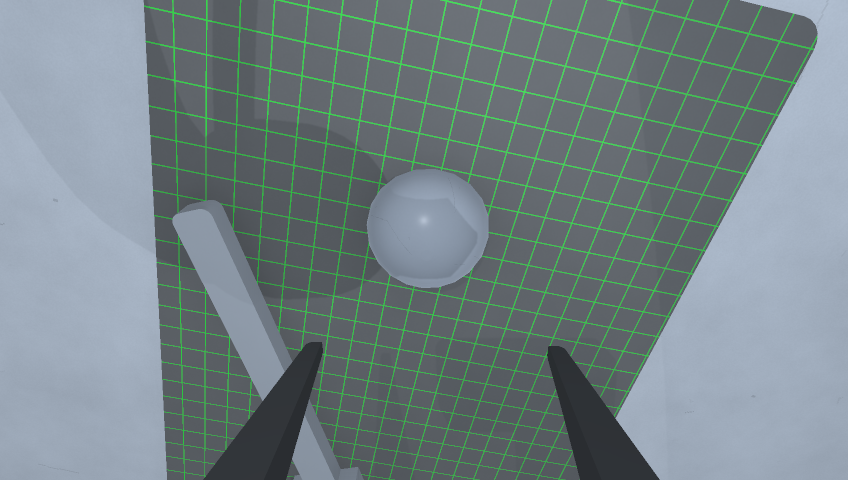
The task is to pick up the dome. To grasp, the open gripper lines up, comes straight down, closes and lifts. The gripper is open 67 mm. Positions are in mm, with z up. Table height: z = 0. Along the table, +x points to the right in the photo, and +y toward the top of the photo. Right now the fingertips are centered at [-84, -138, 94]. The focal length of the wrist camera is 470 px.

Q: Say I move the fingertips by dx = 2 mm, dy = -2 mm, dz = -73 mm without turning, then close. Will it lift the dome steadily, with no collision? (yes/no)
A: no

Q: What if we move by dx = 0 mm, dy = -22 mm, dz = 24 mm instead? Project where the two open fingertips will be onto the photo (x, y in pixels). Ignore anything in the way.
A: [310, 468] and [556, 474]

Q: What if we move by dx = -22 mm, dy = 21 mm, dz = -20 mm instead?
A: [262, 252] and [473, 255]

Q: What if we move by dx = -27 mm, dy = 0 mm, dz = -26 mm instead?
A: [264, 296] and [455, 299]

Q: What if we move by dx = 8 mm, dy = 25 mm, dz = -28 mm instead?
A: [357, 230] and [562, 233]

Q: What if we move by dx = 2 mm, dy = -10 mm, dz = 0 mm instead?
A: [331, 373] and [550, 377]

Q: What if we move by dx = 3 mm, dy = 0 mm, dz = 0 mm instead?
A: [333, 346] and [558, 350]
